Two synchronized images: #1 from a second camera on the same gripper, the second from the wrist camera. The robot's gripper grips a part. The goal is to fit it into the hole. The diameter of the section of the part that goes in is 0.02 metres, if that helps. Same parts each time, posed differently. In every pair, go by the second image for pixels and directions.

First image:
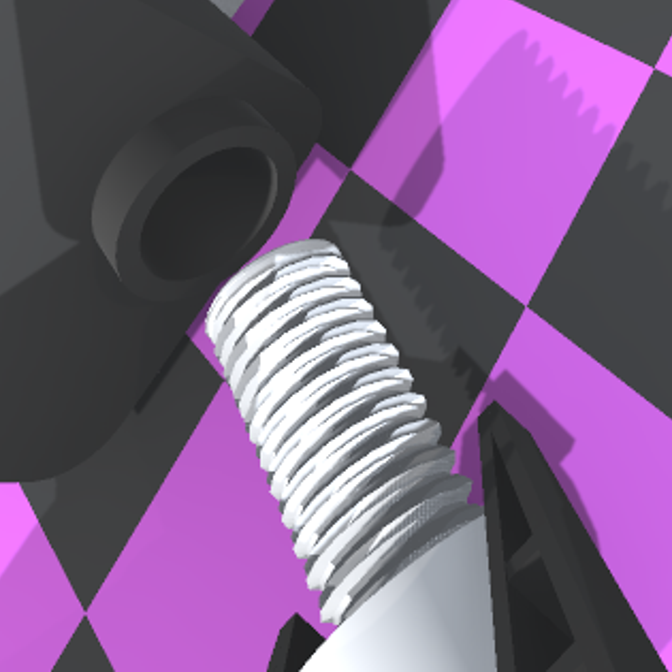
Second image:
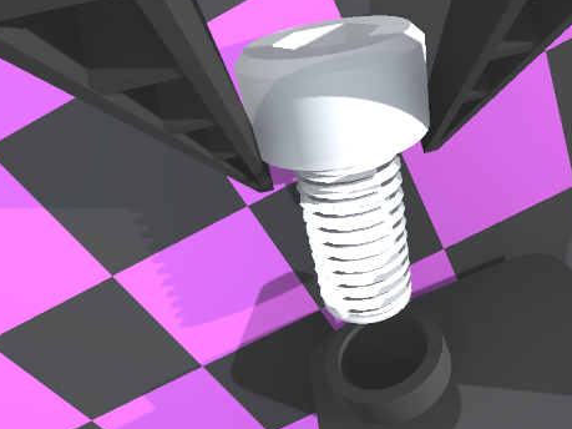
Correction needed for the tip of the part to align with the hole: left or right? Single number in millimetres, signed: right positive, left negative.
-2.3

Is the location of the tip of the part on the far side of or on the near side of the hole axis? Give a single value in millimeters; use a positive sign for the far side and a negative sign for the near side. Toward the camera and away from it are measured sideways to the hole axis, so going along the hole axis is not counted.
5.0
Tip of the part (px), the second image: x=367, y=294
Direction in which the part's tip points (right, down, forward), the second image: [0.15, 0.83, 0.54]

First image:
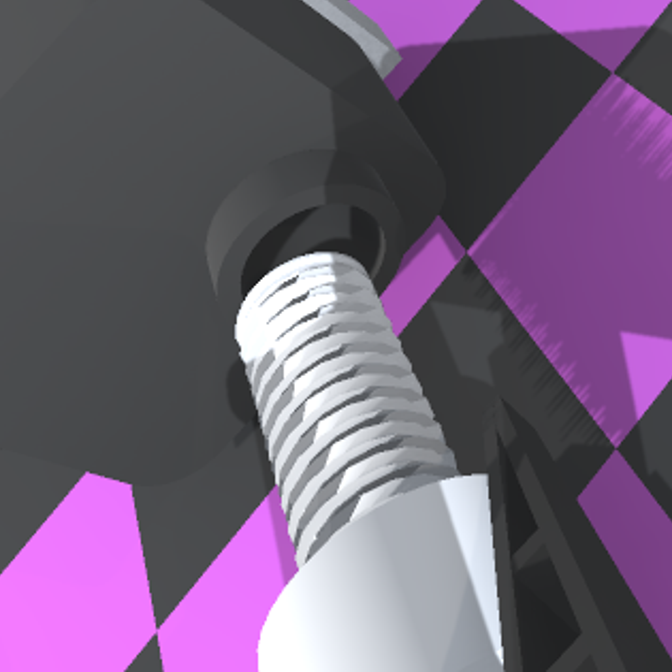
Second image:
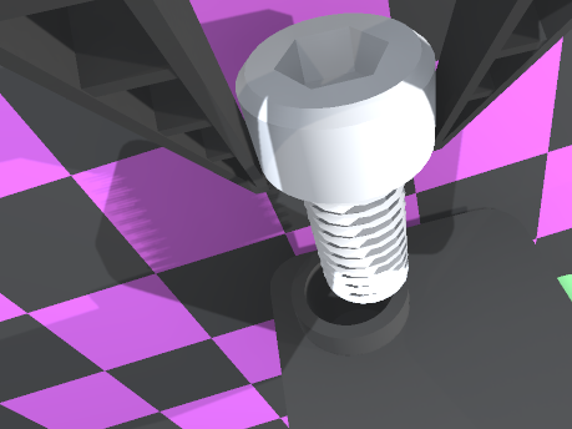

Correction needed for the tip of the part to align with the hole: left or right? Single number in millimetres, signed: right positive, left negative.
-4.7

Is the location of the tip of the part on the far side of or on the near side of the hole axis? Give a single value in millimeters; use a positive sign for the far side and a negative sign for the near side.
2.3
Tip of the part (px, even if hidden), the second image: x=366, y=269
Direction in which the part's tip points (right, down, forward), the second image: [0.13, 0.65, 0.75]

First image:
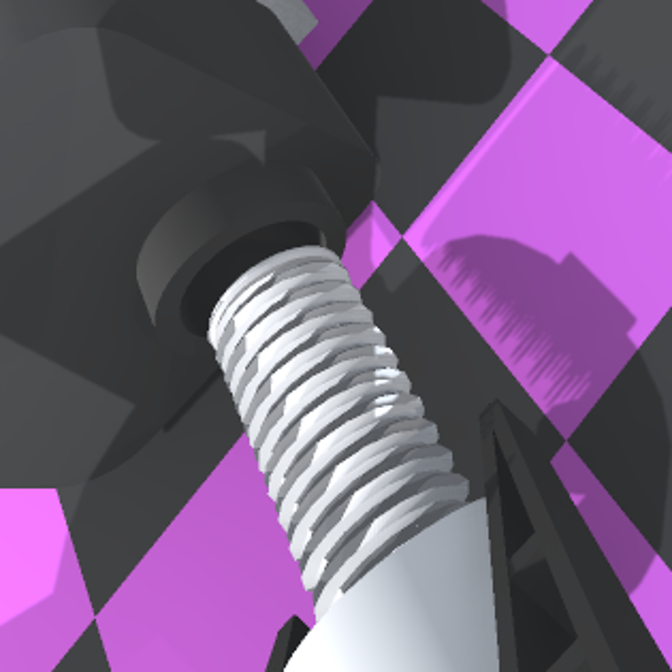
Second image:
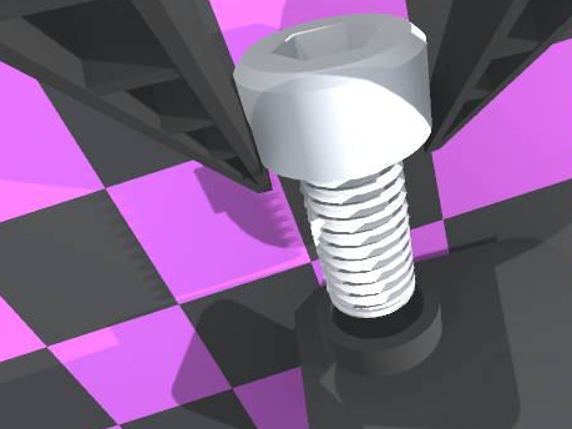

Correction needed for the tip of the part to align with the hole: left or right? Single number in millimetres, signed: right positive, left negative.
0.4

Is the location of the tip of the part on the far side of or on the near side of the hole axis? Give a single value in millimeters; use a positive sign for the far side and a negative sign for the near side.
2.6
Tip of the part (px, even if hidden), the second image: x=372, y=287
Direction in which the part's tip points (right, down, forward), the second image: [0.17, 0.78, 0.60]

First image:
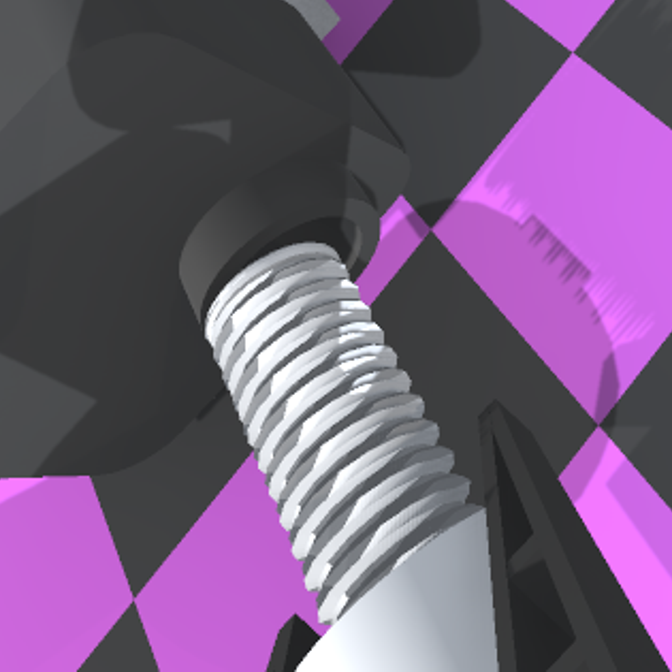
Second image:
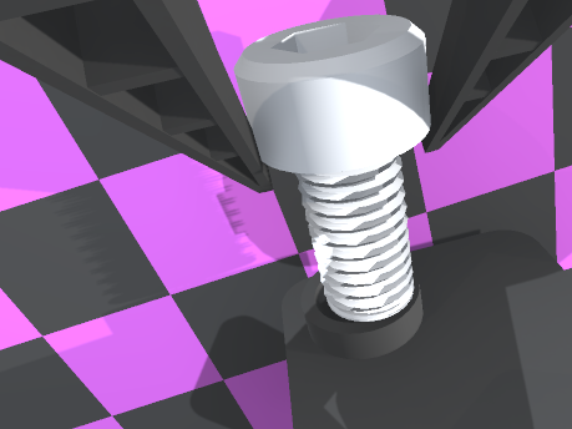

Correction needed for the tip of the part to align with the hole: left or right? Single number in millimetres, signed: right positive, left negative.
-2.2

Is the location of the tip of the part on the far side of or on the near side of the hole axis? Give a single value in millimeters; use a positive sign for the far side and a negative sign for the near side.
-4.1
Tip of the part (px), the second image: x=370, y=292
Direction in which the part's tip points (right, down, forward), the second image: [0.16, 0.81, 0.56]

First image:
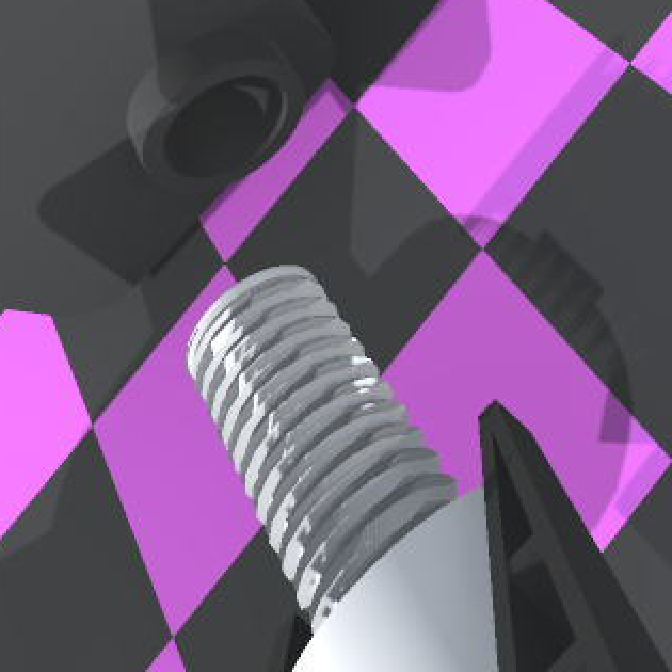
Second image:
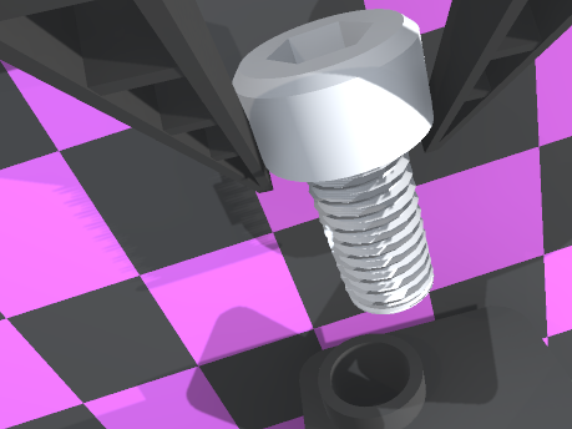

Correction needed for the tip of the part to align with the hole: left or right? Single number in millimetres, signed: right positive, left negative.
-9.1

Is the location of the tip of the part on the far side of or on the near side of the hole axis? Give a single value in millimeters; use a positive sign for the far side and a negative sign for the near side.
-2.0
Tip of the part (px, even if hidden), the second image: x=390, y=283
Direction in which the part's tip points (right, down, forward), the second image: [0.26, 0.76, 0.59]

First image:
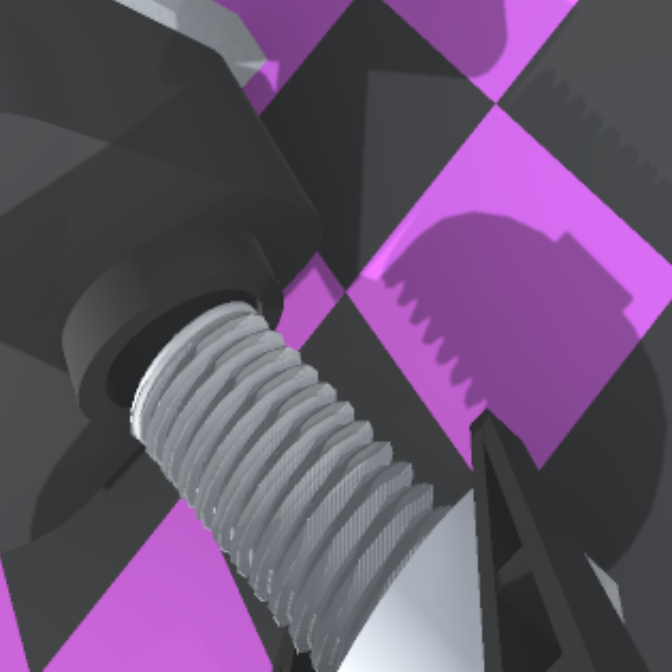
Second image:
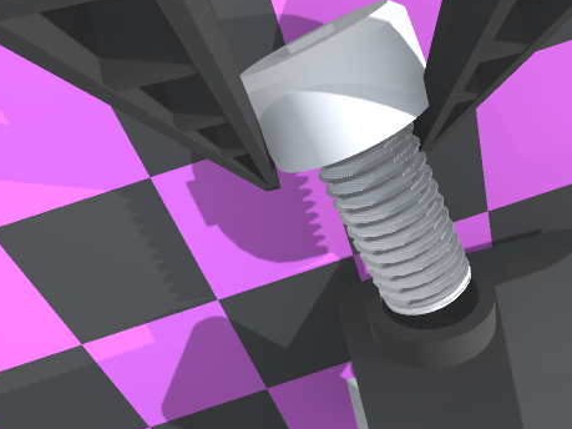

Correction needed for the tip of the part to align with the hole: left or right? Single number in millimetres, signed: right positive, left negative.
0.0

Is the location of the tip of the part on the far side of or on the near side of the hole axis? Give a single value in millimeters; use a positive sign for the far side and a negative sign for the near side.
0.0
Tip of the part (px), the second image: x=427, y=284
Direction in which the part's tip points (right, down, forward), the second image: [0.42, 0.79, 0.44]
